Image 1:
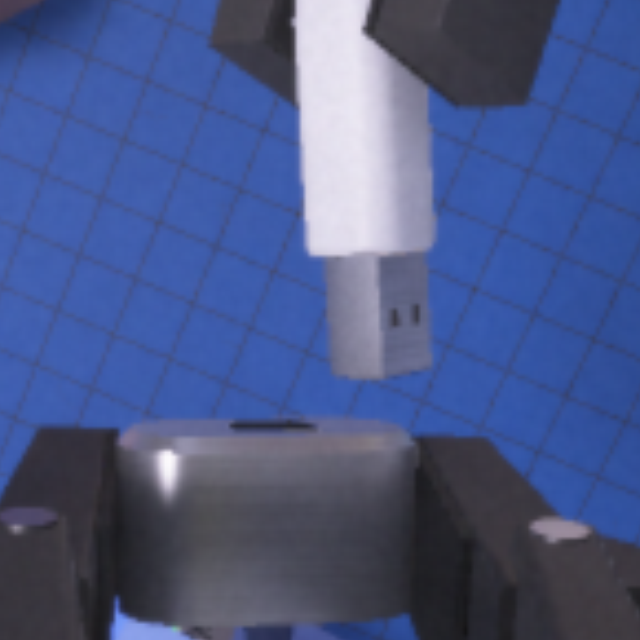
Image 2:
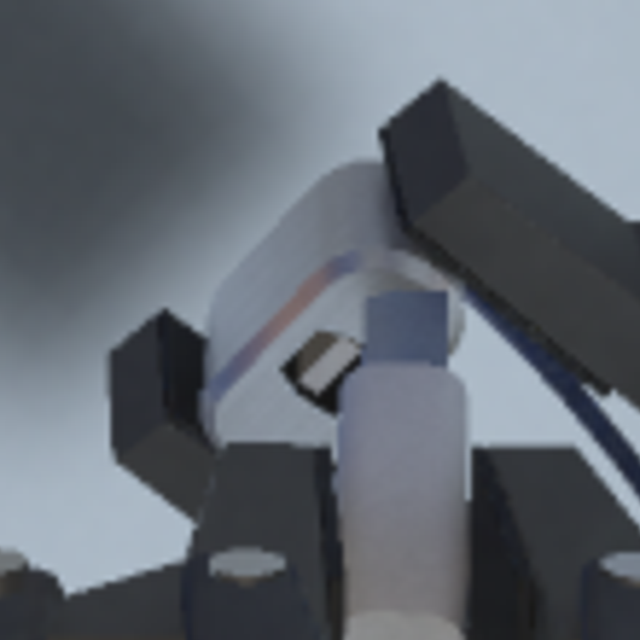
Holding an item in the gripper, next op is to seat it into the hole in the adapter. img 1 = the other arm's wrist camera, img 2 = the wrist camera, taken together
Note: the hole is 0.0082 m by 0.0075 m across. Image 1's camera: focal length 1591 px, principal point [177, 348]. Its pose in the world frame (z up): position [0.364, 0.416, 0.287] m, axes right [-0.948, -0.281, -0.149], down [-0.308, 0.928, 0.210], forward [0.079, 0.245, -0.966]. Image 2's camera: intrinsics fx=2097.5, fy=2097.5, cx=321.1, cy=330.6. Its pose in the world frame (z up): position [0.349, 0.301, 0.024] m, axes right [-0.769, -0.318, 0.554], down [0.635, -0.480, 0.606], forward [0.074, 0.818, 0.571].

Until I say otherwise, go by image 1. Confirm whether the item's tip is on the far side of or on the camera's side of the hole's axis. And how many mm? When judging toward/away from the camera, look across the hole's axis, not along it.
far side, 2.8 mm
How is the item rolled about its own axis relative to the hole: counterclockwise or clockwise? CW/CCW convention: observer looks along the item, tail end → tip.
counterclockwise
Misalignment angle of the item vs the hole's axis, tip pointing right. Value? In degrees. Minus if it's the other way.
4
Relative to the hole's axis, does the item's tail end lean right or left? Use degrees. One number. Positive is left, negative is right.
4
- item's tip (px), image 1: [377, 373]
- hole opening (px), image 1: [270, 426]
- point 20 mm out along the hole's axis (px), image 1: [273, 219]
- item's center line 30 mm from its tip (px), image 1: [361, 64]
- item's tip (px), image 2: [404, 324]
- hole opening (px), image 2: [330, 370]
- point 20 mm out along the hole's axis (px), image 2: [331, 506]
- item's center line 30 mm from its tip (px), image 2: [400, 558]
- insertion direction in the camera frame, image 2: [0.00, -0.56, 0.83]
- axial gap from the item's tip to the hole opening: 5.0 mm
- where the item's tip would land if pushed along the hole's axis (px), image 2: [402, 293]
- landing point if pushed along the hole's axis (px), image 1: [376, 424]
